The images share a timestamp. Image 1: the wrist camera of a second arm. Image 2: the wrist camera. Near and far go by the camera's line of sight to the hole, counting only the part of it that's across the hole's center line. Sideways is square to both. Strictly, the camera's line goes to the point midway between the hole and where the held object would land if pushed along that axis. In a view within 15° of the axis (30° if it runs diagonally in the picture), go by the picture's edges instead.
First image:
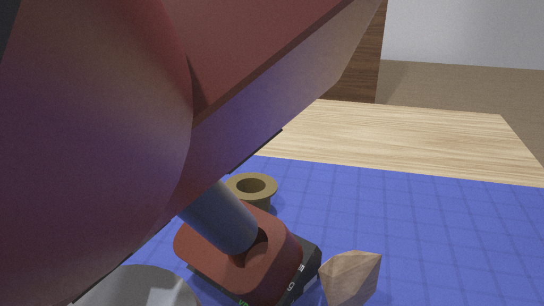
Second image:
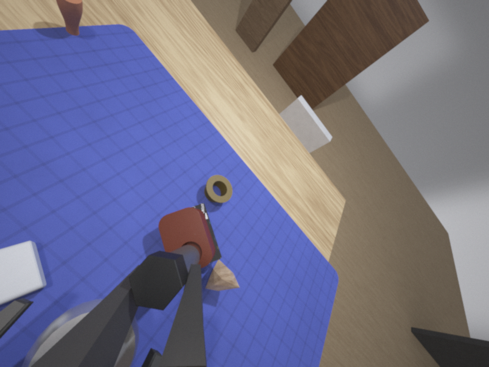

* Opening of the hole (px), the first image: (247, 246)
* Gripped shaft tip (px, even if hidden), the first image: (237, 233)
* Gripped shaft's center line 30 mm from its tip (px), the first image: (210, 207)
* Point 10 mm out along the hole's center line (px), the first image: (239, 239)
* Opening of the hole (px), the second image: (190, 253)
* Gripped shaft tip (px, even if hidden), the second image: (187, 257)
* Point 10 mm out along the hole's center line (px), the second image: (188, 255)
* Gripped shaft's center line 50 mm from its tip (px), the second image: (170, 270)
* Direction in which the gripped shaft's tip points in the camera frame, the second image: [-0.04, 0.18, 0.98]
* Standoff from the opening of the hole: 16.9 mm
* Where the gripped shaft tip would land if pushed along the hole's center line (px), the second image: (191, 254)
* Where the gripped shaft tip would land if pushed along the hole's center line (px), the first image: (250, 245)
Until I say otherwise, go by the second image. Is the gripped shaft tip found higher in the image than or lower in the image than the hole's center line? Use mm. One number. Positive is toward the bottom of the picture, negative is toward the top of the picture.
1.2
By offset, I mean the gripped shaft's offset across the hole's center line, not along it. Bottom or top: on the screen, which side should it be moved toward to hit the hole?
top
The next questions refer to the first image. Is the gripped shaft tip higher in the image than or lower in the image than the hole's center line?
Higher
